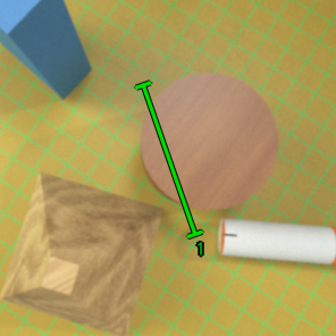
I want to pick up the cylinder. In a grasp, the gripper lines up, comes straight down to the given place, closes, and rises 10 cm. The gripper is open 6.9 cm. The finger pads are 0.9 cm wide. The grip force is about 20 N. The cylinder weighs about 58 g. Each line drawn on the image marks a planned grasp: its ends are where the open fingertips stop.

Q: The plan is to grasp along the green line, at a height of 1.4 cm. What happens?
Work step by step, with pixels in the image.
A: Open fingertips: (143, 85) and (195, 234)
Way in: clear.
The fingers overlap it by 3.6 cm from their tips.
Width at the pads: 4.8 cm
Once gripped, the pads press on it about 5° from head-on.
Weight: about 58 g
Center of mass: (200, 147), 1.3 cm horizontally from the middle of where it's gripped
The pads can hold that.
Answer: It's held firmly, and lifts cleanly.
